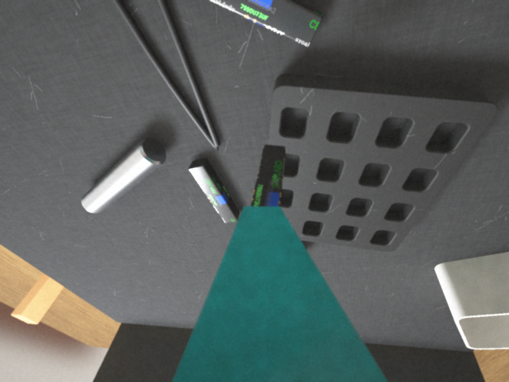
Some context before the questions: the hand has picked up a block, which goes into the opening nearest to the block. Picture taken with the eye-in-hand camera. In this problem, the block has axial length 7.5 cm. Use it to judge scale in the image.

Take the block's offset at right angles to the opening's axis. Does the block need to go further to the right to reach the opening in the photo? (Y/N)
Y
